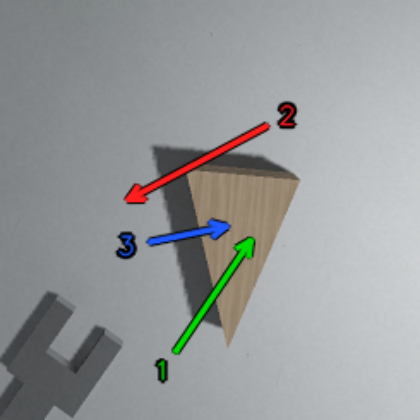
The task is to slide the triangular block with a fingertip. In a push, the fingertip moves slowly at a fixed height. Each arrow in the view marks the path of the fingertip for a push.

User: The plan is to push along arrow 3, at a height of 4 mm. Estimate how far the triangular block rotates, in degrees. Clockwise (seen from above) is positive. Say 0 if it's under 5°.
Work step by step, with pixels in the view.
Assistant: The push goes from (150, 241) to (226, 226).
In the view, it goes mostly right.
The center of mass is at (236, 226). Projected to the push's height, it's at (235, 222).
The push's line passes through the center of mass.
Pushing right, through the center of mass, slides it with almost no turn.
Answer: 0
